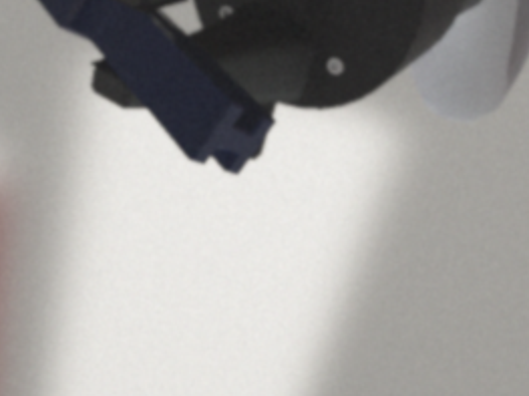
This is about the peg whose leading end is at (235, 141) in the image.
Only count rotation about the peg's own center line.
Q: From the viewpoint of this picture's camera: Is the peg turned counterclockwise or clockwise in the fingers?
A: clockwise
